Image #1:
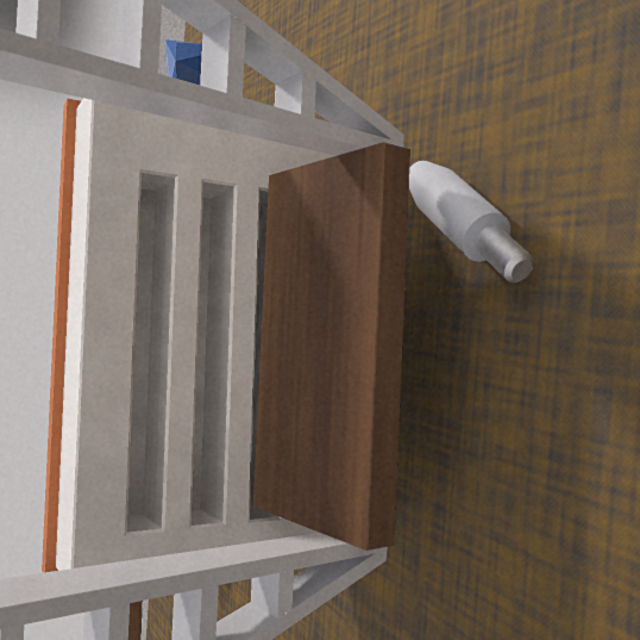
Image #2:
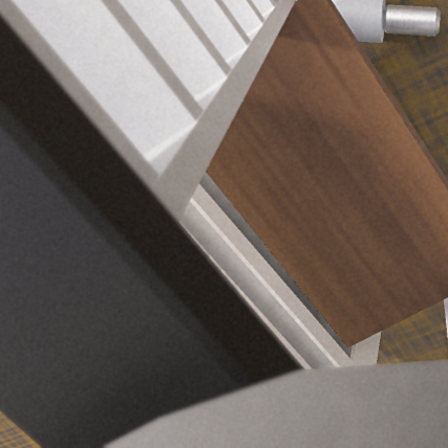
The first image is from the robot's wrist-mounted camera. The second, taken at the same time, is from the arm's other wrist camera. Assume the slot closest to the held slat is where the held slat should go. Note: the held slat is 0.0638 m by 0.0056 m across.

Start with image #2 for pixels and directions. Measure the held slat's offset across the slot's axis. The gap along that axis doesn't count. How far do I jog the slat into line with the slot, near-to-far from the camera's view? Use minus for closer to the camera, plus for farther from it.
+1 mm

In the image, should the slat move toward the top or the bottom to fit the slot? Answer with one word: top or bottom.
bottom

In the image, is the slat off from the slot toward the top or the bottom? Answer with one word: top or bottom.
top

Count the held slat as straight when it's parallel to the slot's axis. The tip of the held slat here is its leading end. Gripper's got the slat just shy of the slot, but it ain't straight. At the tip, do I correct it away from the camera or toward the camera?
Away

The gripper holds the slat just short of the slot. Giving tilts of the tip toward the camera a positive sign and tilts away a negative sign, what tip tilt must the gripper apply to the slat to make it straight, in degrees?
-8°

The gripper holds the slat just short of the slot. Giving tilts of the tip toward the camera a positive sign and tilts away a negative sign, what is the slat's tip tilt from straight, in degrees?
+8°
